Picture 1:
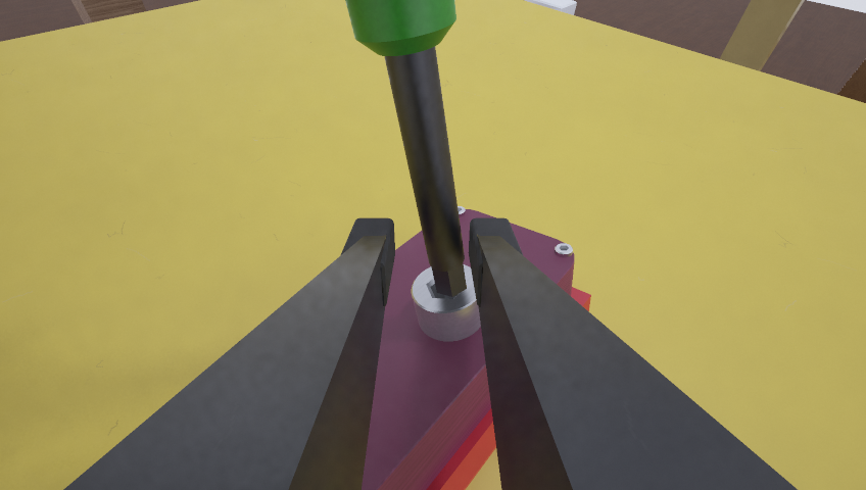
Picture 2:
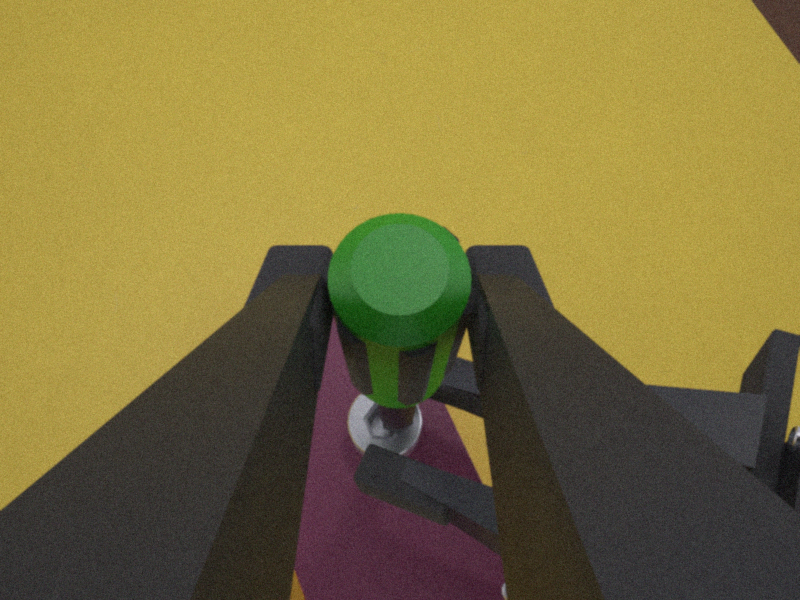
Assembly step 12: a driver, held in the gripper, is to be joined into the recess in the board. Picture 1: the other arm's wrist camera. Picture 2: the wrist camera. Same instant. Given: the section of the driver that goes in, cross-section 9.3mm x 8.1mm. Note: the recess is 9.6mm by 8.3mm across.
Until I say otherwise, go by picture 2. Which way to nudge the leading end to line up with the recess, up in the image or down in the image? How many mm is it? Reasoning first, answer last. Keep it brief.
Leading end at (396, 417), recess at (384, 420)
Gap along the axis ≈ 2.3 mm
Pushed straight in, it lands at (396, 419)
Its miss has a component of 1.1 px up in the image
Scale that way ≈ 3.63 px/mm
Offset = 1.1 / 3.63 = 0.3 mm
=> Down, 0.3 mm
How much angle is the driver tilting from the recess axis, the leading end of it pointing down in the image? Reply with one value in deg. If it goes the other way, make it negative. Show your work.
Leading end at (396, 417)
50 mm back along its center line: (397, 376)
If it were straight, that would be at (395, 371)
The difference has a component of 4.8 px down in the image
At about 4.82 px/mm, that's 4.8 / 4.82 = 1.0 mm
Its tail end leans asin(1.0 / 50) = 1° that way, so its leading end points up in the image
=> -1
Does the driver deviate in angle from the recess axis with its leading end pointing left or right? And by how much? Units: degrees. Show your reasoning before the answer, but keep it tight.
Leading end at (396, 417)
50 mm back along its center line: (397, 376)
If it were straight, that would be at (395, 371)
The difference has a component of 2.6 px right
At about 4.94 px/mm, that's 2.6 / 4.94 = 0.5 mm
Its tail end leans asin(0.5 / 50) = 1° that way, so its leading end points left
=> Left, 1°
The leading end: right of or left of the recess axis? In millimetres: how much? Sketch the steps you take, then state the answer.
Leading end at (396, 417), recess at (384, 420)
Gap along the axis ≈ 2.3 mm
Pushed straight in, it lands at (396, 419)
Its miss has a component of 12.2 px right
Scale that way ≈ 3.63 px/mm
Offset = 12.2 / 3.63 = 3.4 mm
=> Right, 3.4 mm
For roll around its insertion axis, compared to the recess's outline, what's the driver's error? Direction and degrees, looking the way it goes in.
Clockwise 16°
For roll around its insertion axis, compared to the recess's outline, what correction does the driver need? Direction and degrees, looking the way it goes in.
Counterclockwise 16°
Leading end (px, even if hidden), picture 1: (451, 286)
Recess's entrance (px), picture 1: (446, 285)
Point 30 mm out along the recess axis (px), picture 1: (431, 194)
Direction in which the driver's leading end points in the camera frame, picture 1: [0.15, 0.76, 0.63]
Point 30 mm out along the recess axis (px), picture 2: (381, 397)
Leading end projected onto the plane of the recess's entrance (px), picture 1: (452, 292)
